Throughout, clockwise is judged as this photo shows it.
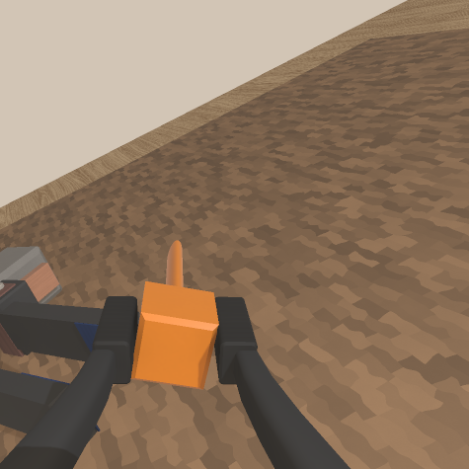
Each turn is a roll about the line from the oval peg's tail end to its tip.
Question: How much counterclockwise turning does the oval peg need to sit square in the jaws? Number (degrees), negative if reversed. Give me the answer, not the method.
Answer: 10
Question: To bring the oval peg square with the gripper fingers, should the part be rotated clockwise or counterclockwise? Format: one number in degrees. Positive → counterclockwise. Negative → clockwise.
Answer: 10
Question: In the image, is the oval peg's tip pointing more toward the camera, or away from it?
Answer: Away
